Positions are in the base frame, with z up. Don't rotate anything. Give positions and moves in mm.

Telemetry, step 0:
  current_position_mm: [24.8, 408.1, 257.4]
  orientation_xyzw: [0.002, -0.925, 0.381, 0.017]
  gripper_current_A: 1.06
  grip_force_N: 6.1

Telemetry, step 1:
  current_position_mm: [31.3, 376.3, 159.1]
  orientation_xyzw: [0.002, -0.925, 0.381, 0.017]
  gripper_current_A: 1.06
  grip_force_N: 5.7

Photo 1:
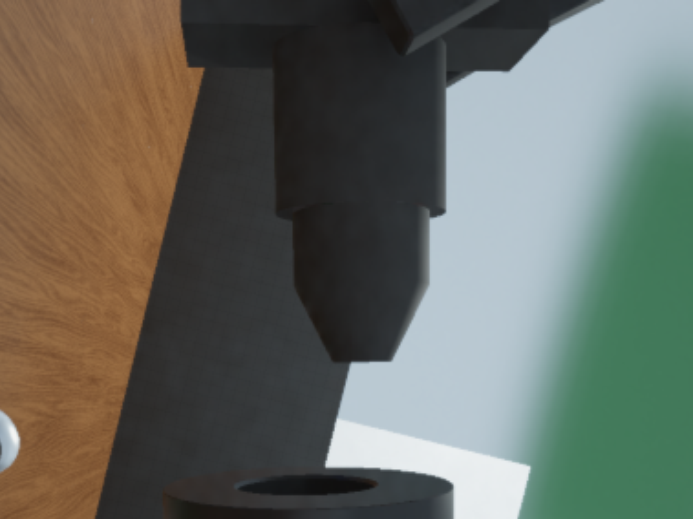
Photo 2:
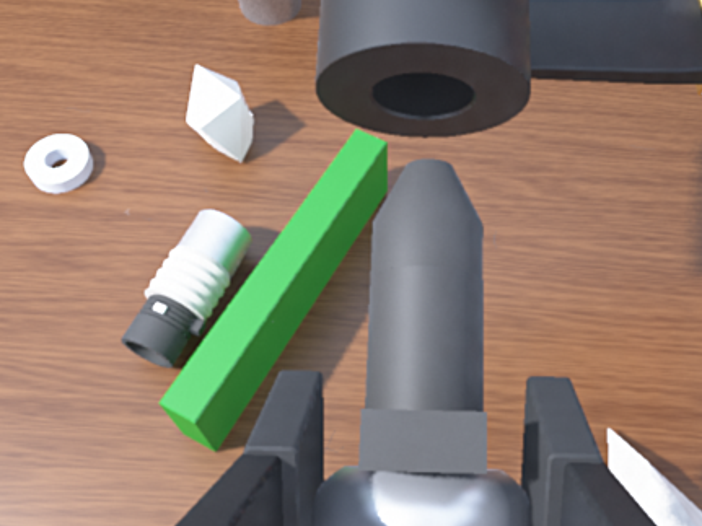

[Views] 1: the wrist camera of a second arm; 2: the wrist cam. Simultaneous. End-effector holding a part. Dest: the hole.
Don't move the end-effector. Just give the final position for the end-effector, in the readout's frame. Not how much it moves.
[31.3, 376.3, 159.1]

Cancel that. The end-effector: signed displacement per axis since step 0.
[6.5, -31.8, -98.3]
